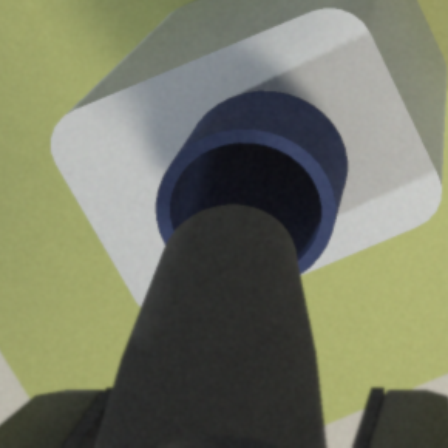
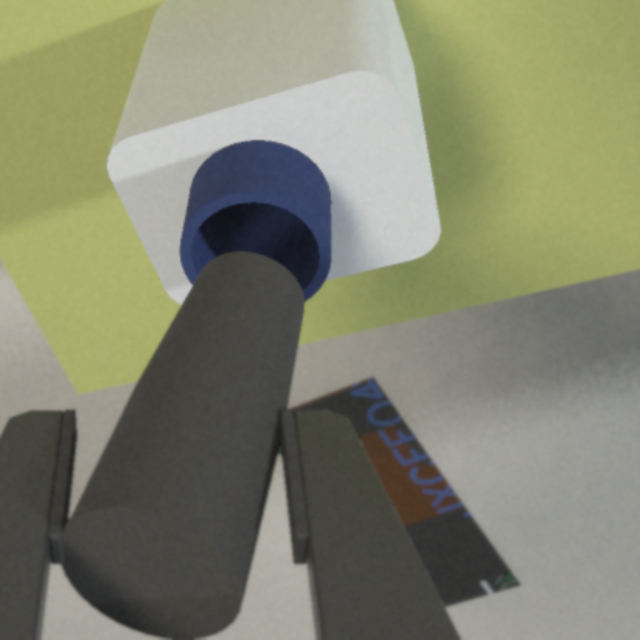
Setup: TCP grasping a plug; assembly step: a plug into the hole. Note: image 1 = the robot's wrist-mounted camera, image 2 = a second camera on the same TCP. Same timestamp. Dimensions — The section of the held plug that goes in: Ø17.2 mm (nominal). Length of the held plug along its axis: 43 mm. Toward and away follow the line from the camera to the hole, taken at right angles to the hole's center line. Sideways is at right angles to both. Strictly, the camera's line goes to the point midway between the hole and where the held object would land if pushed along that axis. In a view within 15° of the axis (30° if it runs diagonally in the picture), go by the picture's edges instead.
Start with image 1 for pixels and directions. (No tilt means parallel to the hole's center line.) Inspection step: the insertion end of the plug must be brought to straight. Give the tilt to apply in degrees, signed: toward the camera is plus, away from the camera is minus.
4°

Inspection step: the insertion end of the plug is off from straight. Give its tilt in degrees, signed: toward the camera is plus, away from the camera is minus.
-4°

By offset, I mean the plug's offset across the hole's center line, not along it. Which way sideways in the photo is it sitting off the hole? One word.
right

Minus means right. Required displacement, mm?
0.7 mm

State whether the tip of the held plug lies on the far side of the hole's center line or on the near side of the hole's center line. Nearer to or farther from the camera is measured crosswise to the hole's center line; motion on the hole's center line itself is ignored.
far side

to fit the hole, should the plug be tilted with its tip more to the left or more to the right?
right

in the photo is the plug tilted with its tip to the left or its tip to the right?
left
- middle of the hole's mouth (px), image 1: (246, 211)
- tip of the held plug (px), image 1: (229, 265)
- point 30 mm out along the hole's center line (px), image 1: (181, 356)
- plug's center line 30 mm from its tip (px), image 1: (214, 435)
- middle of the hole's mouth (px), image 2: (255, 255)
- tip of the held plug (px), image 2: (249, 297)
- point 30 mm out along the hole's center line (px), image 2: (241, 414)
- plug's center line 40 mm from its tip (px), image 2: (158, 549)
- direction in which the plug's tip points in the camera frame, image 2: [0.27, -0.51, 0.81]
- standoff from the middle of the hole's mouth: 10.7 mm
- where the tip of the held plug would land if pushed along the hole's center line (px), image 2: (254, 248)
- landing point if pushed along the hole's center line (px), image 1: (248, 221)

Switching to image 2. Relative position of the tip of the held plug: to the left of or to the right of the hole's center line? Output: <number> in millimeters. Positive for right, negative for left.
-0.2
